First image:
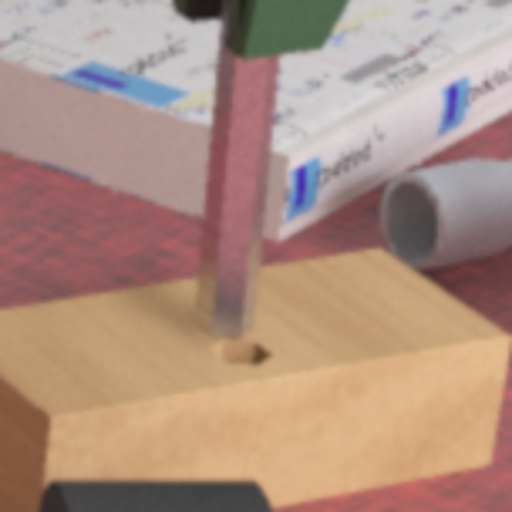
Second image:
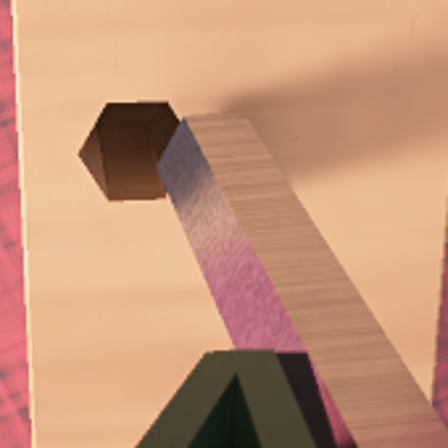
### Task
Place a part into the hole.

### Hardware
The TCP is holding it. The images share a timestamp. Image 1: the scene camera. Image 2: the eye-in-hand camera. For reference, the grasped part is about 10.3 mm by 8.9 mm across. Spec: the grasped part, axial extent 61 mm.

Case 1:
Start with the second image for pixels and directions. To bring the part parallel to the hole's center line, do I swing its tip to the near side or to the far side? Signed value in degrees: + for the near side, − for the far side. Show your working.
If it were straight, the part would be seen about 21° from end-on
It's seen about 23° from end-on
Its tail end leans 23 - 21 = 2° to the far side, so its tip points to the near side
So: -2

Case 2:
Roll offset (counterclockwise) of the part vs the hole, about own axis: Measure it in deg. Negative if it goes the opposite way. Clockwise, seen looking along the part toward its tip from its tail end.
2

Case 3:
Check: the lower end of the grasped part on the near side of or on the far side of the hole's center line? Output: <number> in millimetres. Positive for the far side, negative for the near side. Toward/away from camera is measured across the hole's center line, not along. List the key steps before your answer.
The second image: tip at [213, 160], hole at [137, 151]
The first image: tip at [223, 328], hole at [241, 352]
Let g be the gap along the axis, d the offset away from the second image's camera, and s the offset to the right in the second image
s ≈ 6.2 mm
In the second image it looks 2.2 mm out along the axis: 0.35 g + 0.94 d - 0.06 s = 2.2
In the first image it looks 3.6 mm out along the axis: 0.91 g + 0.33 d + 0.26 s = 3.6
Solving: g = 1.4 mm, d = 2.2 mm
So: 2.2

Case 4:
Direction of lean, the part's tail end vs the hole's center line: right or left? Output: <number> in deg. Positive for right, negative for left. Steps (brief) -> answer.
Tip at [213, 160]
30 mm back along its center line: [292, 306]
If it were straight, that would be at [265, 307]
The difference has a component of 26.2 px right
At about 14.35 px/mm, that's 26.2 / 14.35 = 1.8 mm
Its tail end leans asin(1.8 / 30) = 3° that way, so its tip points left
So: 3
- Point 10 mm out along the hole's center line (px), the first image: [248, 297]
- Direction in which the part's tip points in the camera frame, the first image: [-0.05, 0.89, 0.45]
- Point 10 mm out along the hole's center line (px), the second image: [146, 192]
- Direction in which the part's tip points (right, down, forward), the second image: [-0.11, -0.42, 0.90]
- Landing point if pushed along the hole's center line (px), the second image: [211, 154]
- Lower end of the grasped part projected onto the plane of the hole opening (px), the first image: [222, 335]

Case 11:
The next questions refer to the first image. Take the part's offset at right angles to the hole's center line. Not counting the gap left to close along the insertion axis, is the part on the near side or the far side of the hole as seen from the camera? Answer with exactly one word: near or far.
far

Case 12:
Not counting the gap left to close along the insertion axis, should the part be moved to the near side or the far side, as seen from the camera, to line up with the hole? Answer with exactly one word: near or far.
near
